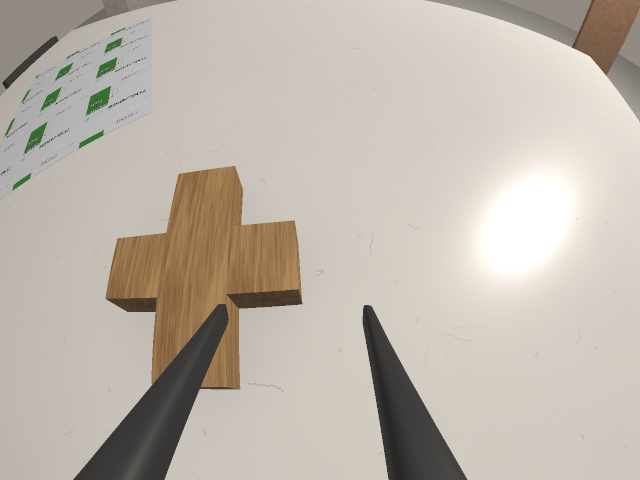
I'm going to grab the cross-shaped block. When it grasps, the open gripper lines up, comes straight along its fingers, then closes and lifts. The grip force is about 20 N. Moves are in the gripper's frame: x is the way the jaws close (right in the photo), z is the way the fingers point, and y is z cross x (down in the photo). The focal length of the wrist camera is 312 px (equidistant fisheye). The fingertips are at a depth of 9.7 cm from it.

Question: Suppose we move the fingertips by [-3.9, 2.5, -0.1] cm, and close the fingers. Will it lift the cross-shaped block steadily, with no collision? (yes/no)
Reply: yes

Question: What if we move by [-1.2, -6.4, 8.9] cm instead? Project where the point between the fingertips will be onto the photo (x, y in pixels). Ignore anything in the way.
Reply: [283, 114]

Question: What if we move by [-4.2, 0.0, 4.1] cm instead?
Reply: [210, 260]

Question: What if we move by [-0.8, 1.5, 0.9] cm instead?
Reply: [277, 334]

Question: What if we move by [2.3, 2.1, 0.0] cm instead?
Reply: [362, 361]
